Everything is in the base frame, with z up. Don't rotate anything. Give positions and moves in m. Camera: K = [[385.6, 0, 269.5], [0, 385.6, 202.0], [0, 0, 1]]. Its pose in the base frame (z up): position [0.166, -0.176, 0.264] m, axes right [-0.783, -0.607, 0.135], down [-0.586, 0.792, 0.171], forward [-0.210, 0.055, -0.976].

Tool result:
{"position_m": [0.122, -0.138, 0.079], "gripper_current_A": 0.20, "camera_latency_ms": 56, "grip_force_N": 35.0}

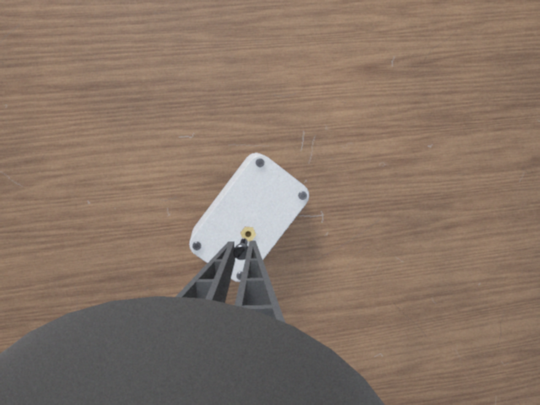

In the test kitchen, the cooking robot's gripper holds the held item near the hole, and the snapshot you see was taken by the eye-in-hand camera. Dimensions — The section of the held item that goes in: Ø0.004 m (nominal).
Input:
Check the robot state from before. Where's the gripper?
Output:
[0.122, -0.138, 0.079]

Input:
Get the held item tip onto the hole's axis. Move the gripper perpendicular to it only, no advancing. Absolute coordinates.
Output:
[0.114, -0.136, 0.079]

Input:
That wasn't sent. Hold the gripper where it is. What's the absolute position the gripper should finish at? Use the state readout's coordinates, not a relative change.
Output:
[0.122, -0.138, 0.079]

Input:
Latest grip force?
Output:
35.0 N
